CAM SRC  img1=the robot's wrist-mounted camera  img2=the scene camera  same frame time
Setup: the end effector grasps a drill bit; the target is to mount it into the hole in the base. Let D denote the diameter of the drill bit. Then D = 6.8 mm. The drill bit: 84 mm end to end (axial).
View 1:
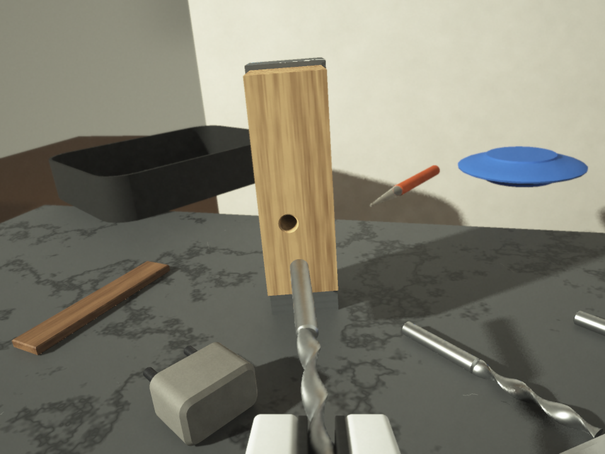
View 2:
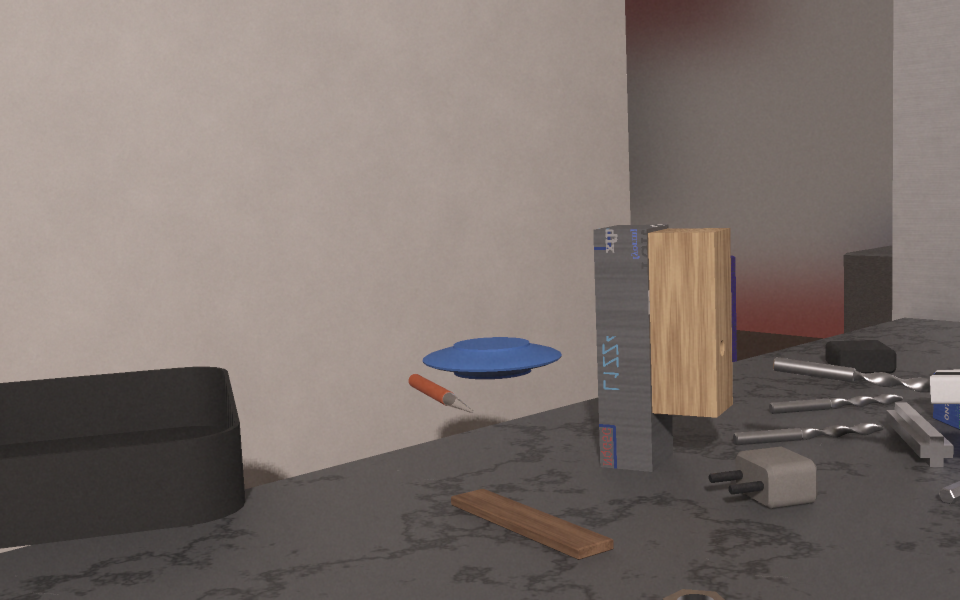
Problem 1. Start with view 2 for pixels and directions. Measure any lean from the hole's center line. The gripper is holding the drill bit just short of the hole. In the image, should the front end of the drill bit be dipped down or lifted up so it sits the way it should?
down
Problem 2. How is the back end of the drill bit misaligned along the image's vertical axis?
Tilted down
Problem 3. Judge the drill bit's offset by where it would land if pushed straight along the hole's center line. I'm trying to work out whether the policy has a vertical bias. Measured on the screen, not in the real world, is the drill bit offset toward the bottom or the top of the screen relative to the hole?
Bottom
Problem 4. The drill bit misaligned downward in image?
Yes
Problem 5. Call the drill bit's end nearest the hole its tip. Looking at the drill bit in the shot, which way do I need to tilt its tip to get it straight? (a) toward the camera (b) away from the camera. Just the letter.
b
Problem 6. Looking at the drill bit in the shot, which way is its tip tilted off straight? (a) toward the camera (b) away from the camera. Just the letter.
a
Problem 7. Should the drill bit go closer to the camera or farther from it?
Closer
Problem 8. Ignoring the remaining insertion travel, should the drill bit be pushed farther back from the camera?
No.
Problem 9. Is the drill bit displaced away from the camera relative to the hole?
Yes
